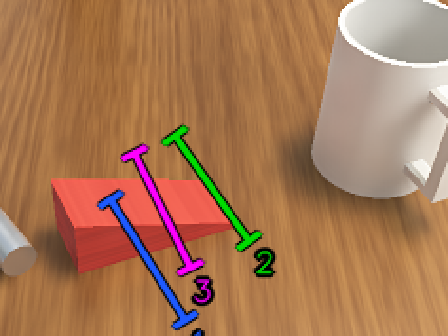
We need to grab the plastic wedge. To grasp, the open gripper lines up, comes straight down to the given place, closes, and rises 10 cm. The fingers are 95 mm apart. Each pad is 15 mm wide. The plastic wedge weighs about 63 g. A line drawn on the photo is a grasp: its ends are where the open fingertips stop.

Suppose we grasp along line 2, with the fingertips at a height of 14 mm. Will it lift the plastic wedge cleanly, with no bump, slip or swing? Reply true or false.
false
